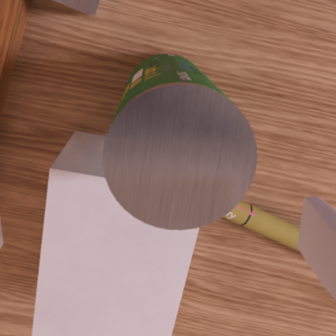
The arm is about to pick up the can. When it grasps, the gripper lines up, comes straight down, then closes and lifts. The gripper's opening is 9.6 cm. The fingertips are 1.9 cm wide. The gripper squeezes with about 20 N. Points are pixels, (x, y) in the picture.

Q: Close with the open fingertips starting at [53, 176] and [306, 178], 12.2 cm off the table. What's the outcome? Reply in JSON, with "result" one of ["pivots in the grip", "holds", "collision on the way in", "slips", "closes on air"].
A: {"result": "holds"}
